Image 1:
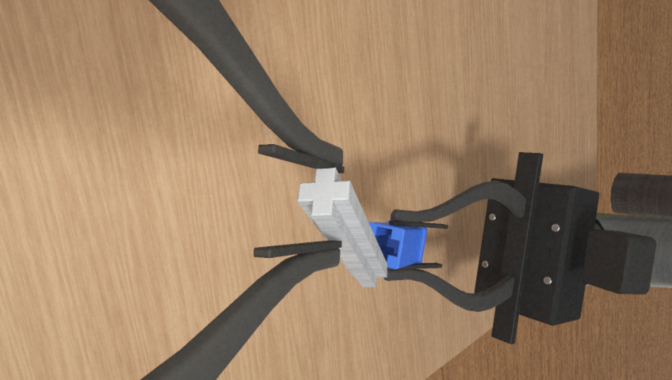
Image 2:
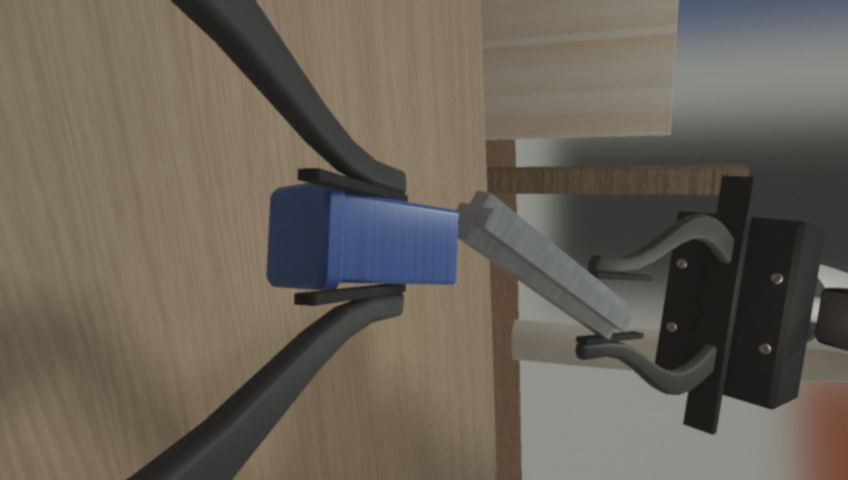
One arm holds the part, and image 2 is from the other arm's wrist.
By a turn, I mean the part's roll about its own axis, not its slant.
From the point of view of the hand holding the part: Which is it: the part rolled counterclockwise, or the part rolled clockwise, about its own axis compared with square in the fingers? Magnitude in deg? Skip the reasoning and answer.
3.5° counterclockwise
